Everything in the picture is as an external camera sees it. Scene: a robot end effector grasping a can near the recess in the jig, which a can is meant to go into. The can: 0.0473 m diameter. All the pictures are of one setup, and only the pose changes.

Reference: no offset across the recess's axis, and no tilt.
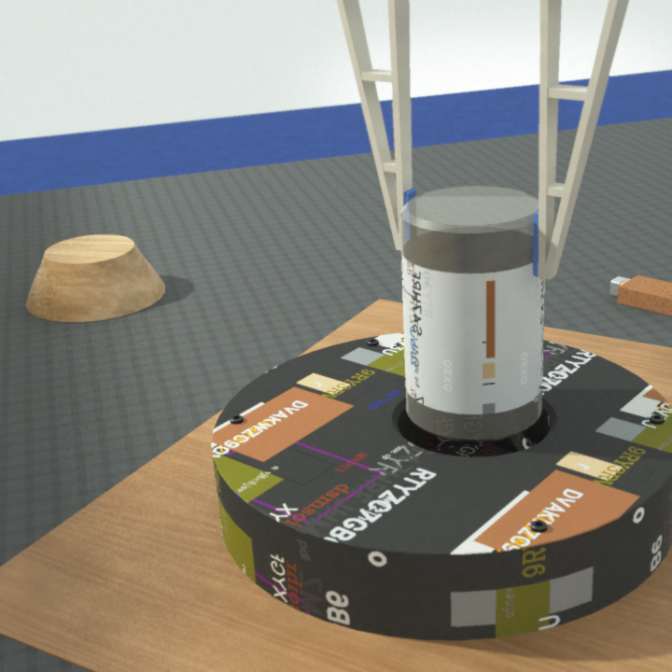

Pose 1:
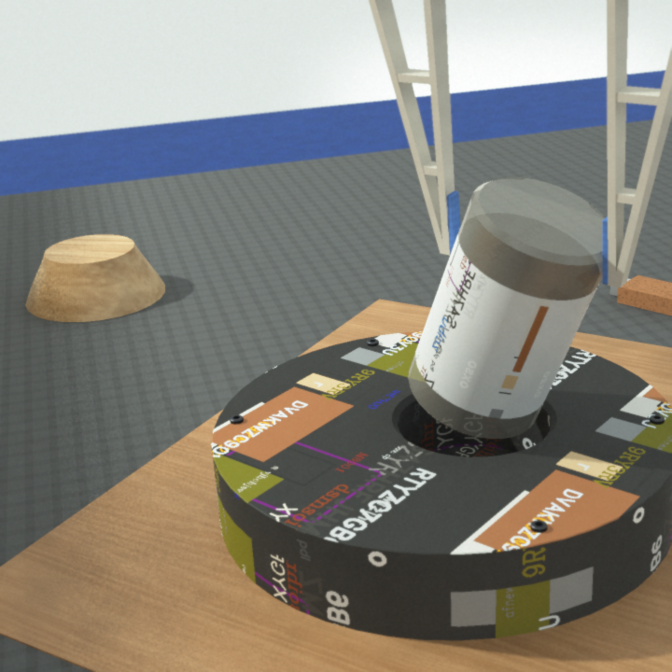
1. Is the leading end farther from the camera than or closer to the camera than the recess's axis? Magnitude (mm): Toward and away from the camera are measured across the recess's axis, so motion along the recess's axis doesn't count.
0 mm
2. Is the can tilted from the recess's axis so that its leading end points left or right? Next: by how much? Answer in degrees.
18° left

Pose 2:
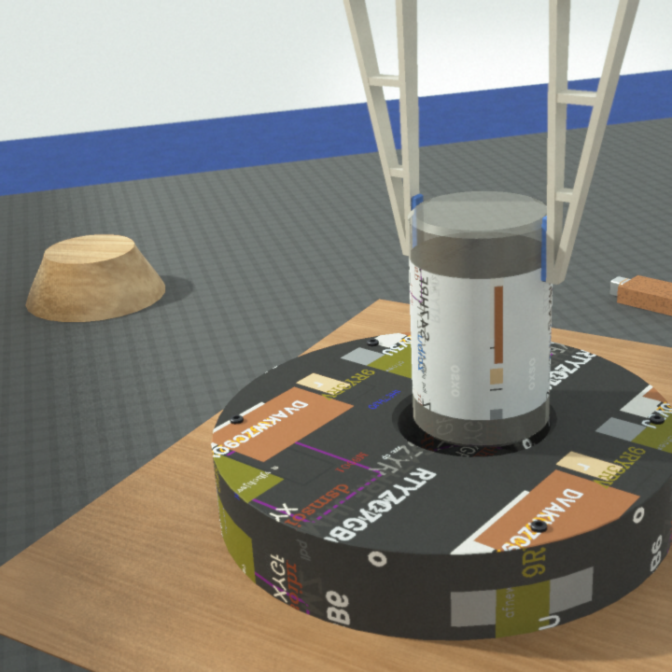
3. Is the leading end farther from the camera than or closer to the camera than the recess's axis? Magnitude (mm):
2 mm closer
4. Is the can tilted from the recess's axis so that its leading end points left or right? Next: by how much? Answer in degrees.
0°

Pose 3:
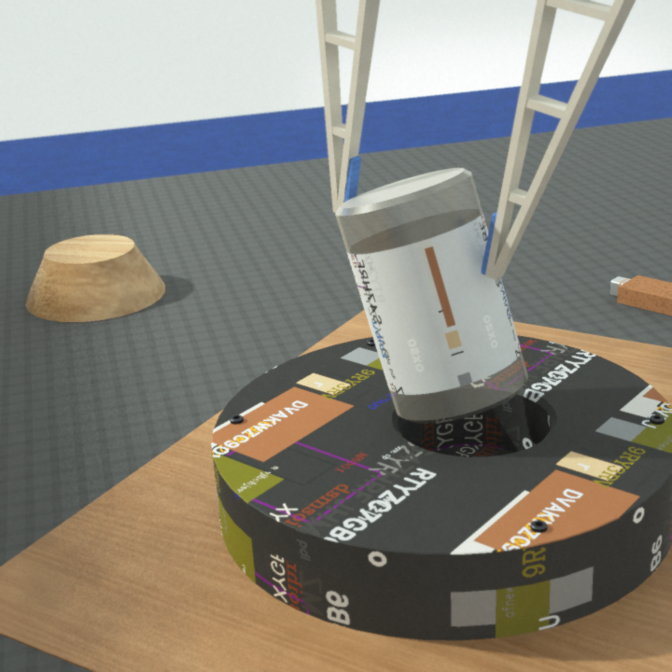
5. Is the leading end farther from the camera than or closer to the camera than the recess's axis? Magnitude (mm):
4 mm closer
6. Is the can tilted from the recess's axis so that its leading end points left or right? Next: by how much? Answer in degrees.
15° right
